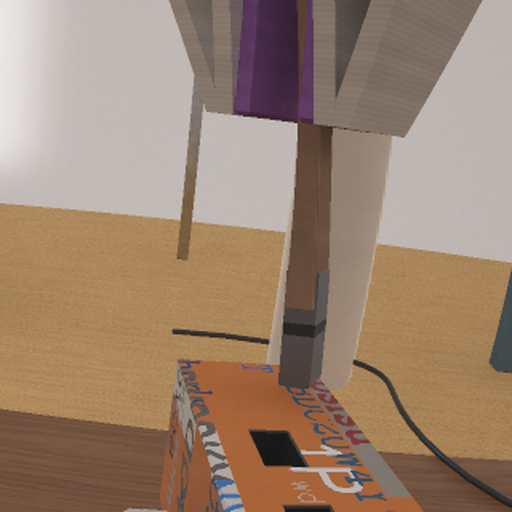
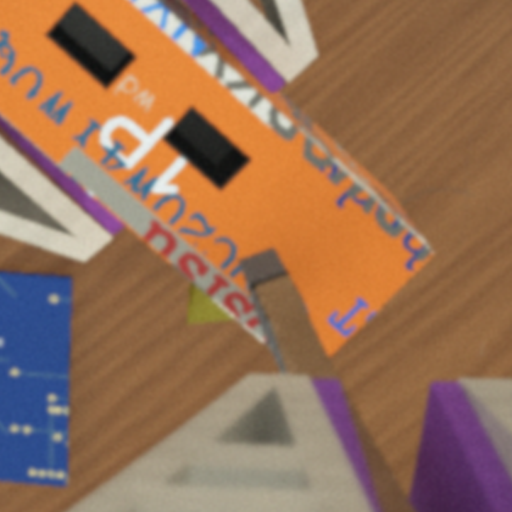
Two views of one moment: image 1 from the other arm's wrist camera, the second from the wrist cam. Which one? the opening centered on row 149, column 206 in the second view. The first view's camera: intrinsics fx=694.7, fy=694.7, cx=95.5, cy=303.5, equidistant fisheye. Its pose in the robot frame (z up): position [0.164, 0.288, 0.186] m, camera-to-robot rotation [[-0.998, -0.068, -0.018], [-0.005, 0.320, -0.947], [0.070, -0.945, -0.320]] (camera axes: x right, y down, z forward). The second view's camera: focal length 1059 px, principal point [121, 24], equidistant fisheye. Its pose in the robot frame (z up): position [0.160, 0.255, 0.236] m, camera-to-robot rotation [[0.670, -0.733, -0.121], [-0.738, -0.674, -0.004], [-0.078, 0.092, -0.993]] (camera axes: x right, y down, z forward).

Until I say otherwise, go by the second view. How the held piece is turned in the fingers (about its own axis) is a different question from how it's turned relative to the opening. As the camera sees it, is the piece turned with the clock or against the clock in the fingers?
against

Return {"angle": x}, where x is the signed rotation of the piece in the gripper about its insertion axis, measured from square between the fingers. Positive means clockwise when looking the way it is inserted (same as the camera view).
{"angle": -21.6}

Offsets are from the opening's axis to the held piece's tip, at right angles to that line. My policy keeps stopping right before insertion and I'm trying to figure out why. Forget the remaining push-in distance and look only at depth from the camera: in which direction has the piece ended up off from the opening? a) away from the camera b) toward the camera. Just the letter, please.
a

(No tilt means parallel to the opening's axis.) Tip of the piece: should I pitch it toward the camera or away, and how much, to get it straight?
Away, 5.6°

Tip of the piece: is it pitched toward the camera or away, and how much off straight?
Toward, 5.6°

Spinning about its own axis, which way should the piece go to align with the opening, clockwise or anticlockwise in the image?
It should go anticlockwise.

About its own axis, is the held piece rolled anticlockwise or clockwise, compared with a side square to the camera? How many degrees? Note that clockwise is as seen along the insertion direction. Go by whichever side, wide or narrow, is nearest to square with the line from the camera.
7.8 deg clockwise

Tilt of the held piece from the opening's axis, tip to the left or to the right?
Left

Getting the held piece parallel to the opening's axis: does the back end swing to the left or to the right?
Left
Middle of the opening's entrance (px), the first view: [277, 447]
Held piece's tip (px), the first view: [300, 381]
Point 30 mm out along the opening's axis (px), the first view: [332, 32]
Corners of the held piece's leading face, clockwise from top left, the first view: [277, 385], [291, 373], [320, 377], [309, 389]
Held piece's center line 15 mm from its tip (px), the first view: [312, 210]
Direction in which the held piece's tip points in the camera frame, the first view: [-0.04, 0.99, 0.13]
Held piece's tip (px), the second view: [265, 283]
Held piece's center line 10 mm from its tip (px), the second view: [297, 347]
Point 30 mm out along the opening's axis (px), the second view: [232, 311]
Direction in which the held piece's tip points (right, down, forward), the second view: [-0.09, -0.20, 0.98]
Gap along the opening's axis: 1.7 mm
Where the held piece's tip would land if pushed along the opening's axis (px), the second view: [263, 274]
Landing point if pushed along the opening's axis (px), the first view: [296, 398]
